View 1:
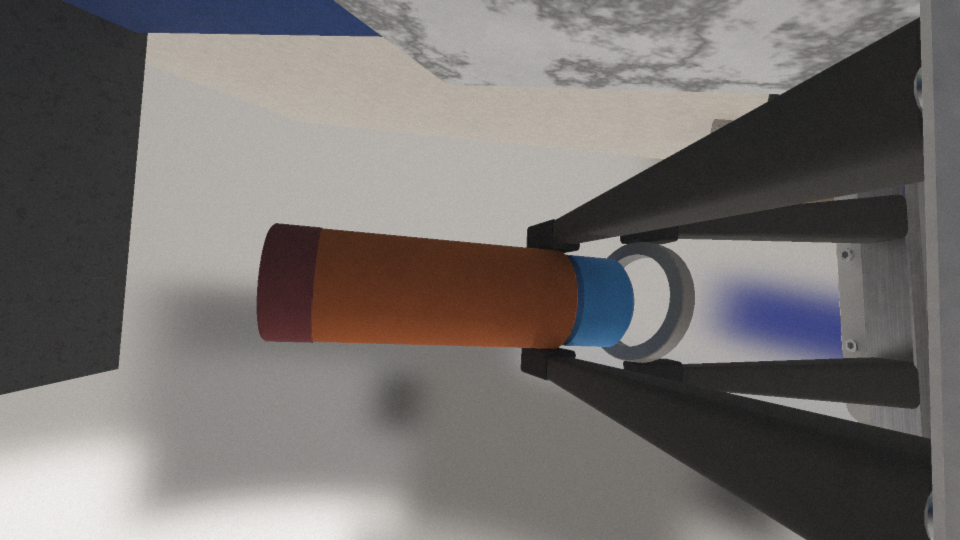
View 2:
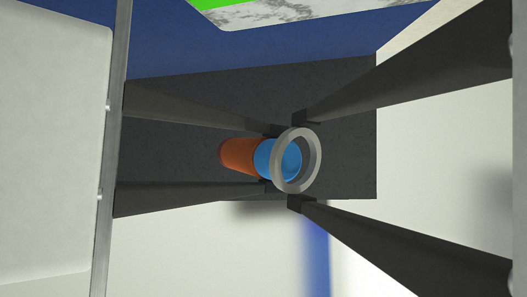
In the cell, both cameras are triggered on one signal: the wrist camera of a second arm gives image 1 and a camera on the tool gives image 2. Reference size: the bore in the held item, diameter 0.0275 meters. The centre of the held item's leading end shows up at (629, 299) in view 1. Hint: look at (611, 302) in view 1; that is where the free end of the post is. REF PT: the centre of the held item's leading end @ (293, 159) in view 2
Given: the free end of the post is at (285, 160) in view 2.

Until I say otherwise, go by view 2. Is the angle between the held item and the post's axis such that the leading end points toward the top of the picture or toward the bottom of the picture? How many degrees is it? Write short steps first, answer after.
Leading end at (293, 159)
10 mm back along its center line: (307, 163)
If it were straight, that would be at (304, 161)
The difference has a component of 2.0 px toward the bottom of the picture
At about 1.96 px/mm, that's 2.0 / 1.96 = 1.0 mm
Its back end leans asin(1.0 / 10) = 6° that way, so its leading end points toward the top of the picture
=> 6 degrees up
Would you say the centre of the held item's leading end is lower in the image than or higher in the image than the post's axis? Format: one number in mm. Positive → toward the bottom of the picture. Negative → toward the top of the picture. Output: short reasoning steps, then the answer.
Leading end at (293, 159), post at (285, 160)
Gap along the axis ≈ 6.6 mm
Pushed straight on, it lands at (287, 158)
Its miss has a component of 2.3 px toward the top of the picture
Scale that way ≈ 1.76 px/mm
Offset = 2.3 / 1.76 = 1.3 mm
=> -1.3
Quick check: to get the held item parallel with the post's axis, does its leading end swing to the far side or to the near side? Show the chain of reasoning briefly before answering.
Leading end at (293, 159)
10 mm back along its center line: (307, 163)
If it were straight, that would be at (304, 161)
The difference has a component of 3.6 px to the far side
At about 1.58 px/mm, that's 3.6 / 1.58 = 2.3 mm
Its back end leans asin(2.3 / 10) = 13° that way, so its leading end points to the near side
=> far side
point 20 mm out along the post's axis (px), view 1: (669, 306)
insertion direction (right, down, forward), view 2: [-0.45, -0.03, 0.89]
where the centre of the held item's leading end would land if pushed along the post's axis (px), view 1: (610, 298)
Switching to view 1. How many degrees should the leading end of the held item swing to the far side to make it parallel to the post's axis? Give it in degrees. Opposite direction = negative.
13
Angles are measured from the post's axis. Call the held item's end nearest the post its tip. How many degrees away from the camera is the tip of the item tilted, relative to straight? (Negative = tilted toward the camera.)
-13°
